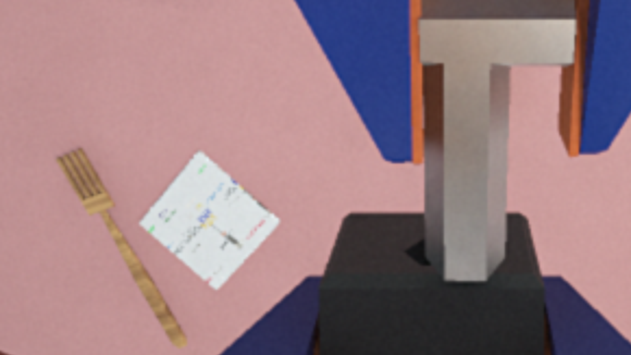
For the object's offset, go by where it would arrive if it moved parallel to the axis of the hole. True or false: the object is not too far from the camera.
True
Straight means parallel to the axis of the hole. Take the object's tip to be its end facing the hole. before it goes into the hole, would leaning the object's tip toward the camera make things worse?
no
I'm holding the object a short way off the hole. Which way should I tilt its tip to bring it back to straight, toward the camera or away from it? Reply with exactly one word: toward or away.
toward
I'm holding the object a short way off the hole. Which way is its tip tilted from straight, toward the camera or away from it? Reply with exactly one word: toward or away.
away
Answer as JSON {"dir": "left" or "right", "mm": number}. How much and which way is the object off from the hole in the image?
{"dir": "right", "mm": 3}
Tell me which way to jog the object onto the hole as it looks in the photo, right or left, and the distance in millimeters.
Left, 3 millimeters
